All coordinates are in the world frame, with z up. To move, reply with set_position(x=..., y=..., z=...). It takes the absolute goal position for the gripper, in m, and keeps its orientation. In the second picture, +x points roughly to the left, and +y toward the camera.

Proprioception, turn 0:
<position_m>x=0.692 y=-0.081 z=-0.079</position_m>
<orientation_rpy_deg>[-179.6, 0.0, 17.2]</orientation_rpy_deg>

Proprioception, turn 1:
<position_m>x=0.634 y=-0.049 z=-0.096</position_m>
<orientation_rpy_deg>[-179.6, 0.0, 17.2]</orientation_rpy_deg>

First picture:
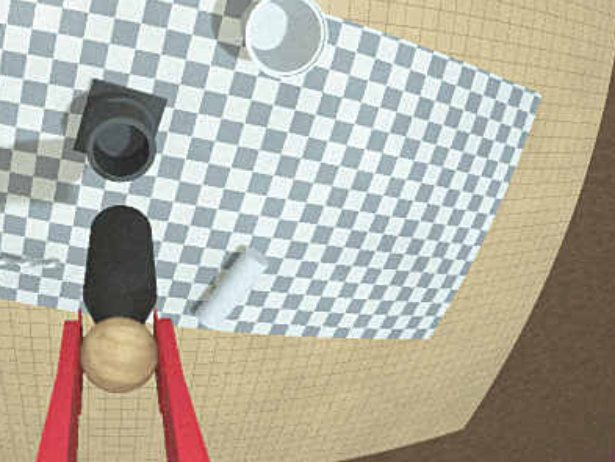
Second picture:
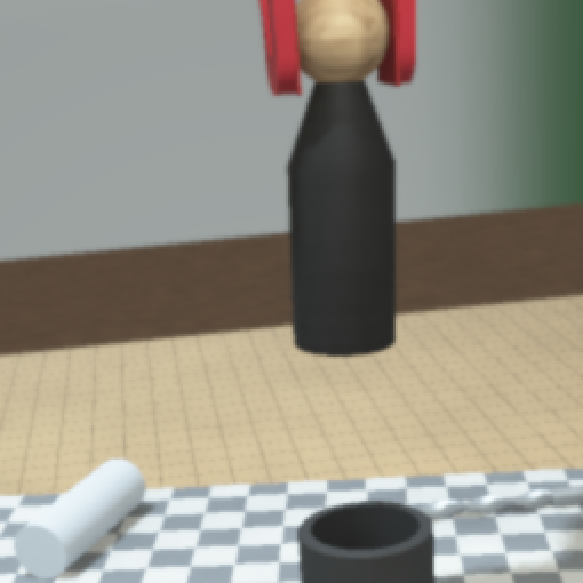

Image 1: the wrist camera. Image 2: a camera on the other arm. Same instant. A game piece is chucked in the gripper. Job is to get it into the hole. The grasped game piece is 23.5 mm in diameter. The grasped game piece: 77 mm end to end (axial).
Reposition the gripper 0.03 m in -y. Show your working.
Now at x=0.634 y=-0.049 z=-0.096
Move by x=0.000 y=-0.030 z=0.000
x: 0.634 + 0.000 = 0.634
y: -0.049 - 0.030 = -0.079
z: -0.096 + 0.000 = -0.096
Final answer: set_position(x=0.634, y=-0.079, z=-0.096)

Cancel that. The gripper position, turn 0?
x=0.692 y=-0.081 z=-0.079
